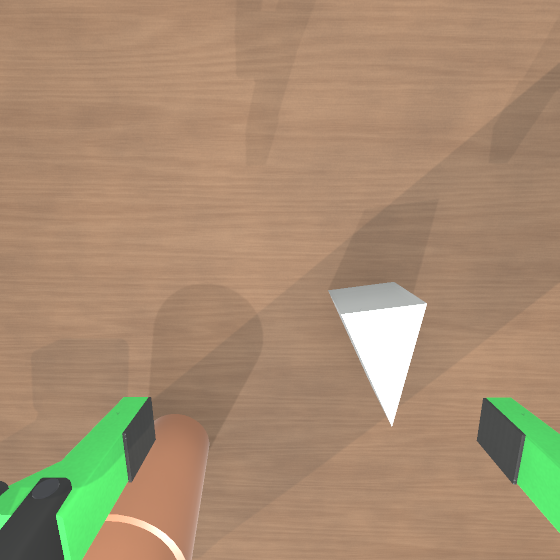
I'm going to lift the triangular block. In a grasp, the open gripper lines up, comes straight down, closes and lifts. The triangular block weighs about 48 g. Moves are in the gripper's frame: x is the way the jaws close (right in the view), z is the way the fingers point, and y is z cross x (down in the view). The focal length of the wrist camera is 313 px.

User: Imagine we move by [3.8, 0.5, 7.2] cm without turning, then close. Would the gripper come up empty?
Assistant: No
